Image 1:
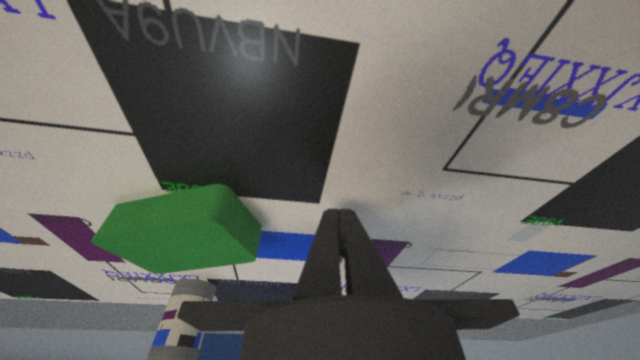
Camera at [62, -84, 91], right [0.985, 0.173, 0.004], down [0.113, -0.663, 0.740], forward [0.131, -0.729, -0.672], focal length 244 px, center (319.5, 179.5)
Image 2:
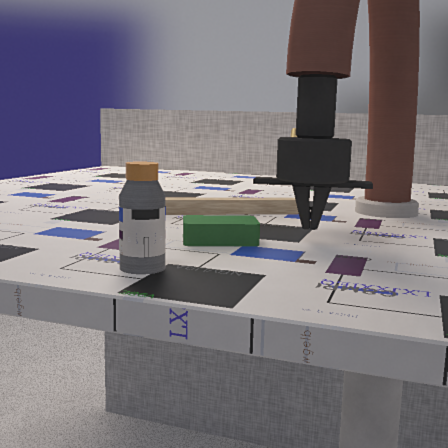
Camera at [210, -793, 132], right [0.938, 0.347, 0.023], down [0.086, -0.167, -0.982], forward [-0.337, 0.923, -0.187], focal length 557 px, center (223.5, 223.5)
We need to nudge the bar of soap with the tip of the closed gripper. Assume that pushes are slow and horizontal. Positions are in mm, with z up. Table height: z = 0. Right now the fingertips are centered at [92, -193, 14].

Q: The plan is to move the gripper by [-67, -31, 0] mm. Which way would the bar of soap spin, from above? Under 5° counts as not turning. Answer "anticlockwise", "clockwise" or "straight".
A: straight

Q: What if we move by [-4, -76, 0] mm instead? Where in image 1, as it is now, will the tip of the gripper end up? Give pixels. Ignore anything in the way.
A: [311, 267]

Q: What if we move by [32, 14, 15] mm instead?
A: [410, 228]

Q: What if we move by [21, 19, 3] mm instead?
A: [388, 200]
